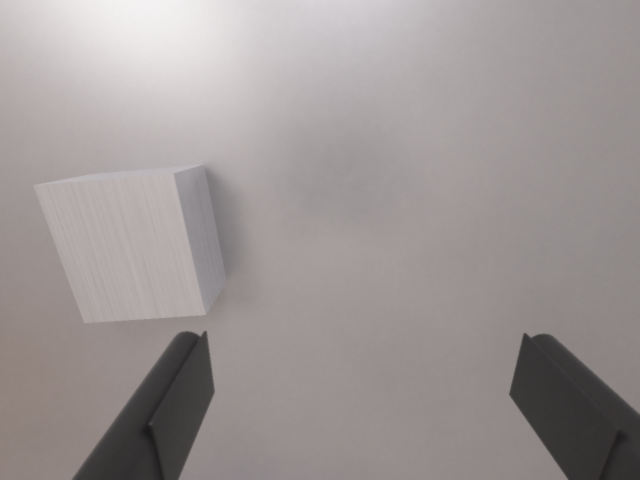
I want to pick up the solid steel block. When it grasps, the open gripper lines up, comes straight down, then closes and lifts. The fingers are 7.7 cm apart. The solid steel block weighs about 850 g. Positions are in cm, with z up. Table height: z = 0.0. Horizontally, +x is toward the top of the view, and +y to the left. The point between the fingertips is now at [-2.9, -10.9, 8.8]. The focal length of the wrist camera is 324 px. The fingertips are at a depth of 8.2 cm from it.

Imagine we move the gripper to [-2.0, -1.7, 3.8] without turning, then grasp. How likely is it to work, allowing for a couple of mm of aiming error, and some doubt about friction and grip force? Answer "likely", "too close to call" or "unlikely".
unlikely

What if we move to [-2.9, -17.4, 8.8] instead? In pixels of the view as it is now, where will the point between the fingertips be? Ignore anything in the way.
[621, 365]

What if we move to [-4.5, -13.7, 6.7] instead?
[438, 362]

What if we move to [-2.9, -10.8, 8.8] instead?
[356, 363]

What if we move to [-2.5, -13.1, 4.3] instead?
[408, 274]

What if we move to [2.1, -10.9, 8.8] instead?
[370, 160]

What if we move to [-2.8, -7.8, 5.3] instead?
[263, 295]
